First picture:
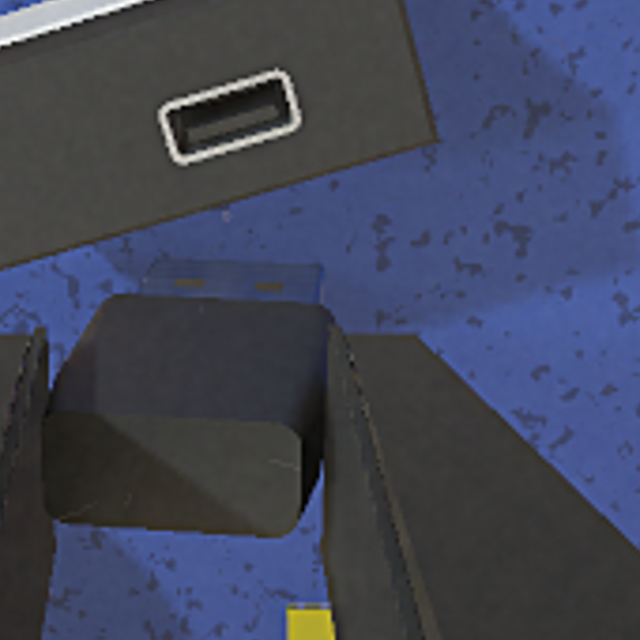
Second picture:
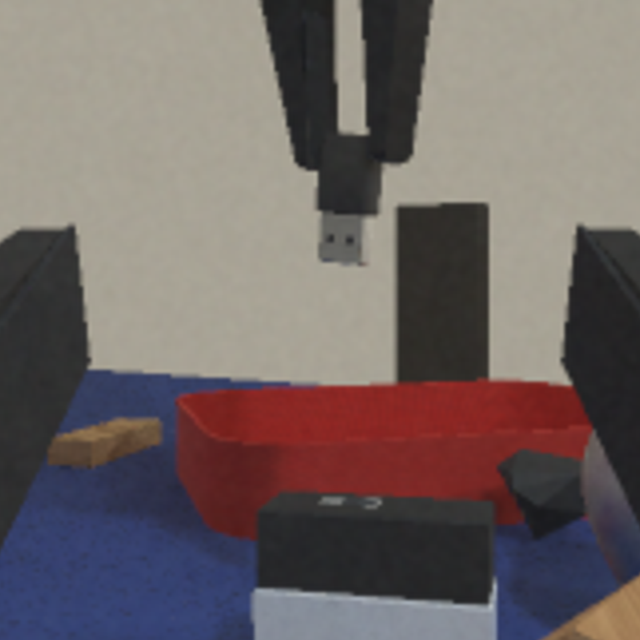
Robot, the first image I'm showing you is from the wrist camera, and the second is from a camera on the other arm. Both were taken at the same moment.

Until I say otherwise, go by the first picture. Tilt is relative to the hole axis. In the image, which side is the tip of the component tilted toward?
Right
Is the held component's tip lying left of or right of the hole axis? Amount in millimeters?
2 mm right
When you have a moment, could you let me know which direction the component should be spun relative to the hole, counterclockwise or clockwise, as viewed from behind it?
Counterclockwise
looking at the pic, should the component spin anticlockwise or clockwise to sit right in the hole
anticlockwise
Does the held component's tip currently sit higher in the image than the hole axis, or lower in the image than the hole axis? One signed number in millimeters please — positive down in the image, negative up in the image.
0
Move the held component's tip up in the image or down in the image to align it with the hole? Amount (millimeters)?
0 mm
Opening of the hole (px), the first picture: [229, 117]
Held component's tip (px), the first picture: [238, 290]
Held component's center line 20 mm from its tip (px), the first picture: [198, 397]
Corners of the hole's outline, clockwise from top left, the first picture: [164, 111], [281, 75], [295, 123], [179, 158]
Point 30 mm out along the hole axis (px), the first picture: [223, 192]
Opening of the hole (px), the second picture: [350, 501]
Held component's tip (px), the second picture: [342, 263]
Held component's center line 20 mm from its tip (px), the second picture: [349, 180]
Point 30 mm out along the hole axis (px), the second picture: [350, 377]
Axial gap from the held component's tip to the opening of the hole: 58 mm
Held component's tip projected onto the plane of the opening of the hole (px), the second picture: [343, 501]
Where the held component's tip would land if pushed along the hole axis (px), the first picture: [246, 113]
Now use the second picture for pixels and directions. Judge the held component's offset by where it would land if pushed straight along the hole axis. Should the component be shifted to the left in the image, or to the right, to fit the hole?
It should be shifted to the right.
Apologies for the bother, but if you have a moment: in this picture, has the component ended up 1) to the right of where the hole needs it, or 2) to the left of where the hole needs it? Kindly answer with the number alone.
2
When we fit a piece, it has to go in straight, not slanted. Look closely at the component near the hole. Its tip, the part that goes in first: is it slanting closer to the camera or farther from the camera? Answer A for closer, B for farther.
B
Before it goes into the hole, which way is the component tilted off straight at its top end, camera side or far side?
Camera side
